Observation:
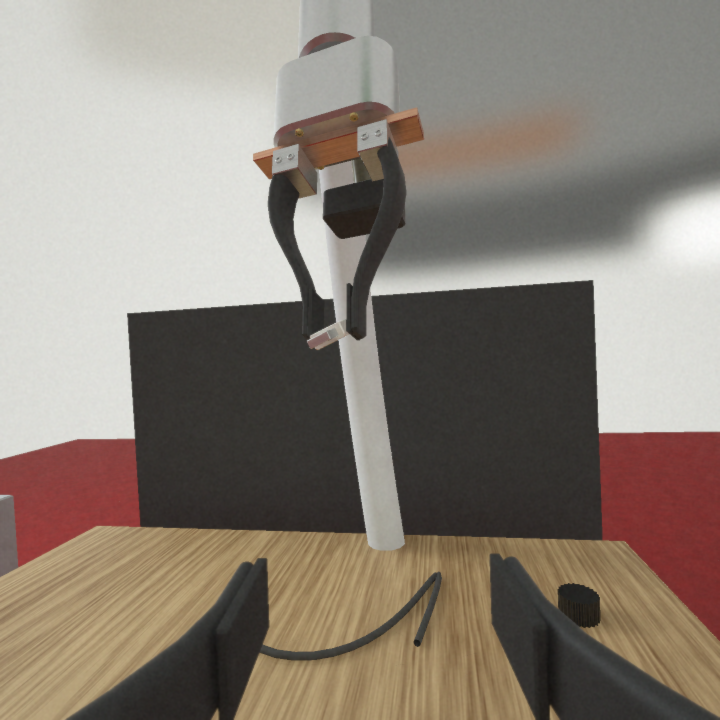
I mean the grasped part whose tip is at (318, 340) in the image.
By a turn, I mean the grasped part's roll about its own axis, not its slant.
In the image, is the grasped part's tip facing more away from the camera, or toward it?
toward
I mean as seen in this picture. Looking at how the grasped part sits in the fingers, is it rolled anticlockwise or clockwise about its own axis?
anticlockwise
